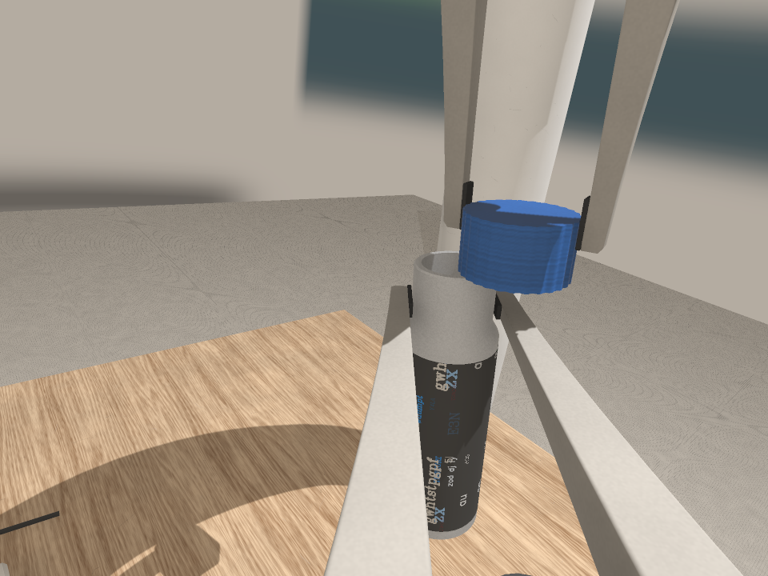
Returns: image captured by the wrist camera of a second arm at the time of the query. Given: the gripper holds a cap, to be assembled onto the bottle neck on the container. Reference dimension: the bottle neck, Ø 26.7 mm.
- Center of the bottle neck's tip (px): [455, 263]
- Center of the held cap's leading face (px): [513, 272]
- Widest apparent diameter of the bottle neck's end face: 82 px
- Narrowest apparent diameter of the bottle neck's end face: 27 px
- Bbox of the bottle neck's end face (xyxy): [415, 250, 497, 278]
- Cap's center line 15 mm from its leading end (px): [519, 224]
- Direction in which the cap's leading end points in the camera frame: [-0.02, 0.92, 0.38]
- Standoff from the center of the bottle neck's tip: 0.1 mm
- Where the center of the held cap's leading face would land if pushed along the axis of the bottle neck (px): [513, 273]
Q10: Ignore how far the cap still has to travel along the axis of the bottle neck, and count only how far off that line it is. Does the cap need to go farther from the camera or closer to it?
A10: Farther from the camera, by 3.9 mm.
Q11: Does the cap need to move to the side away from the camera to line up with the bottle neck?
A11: Yes
